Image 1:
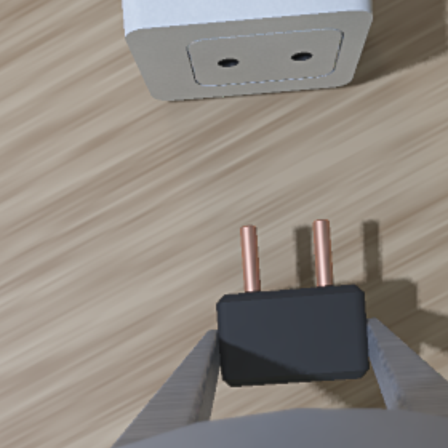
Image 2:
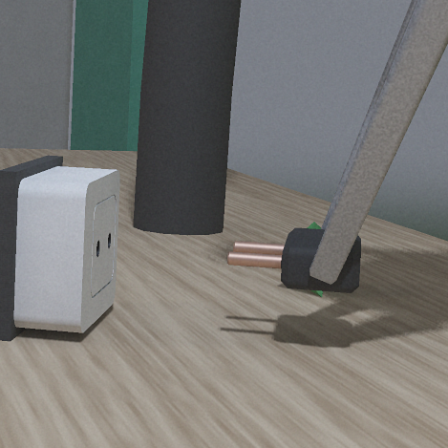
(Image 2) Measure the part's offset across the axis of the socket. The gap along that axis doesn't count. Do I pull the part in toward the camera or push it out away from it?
Pull it in toward the camera, 2 mm.
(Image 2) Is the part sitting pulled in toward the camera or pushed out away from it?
Pushed out away from the camera, 2 mm.
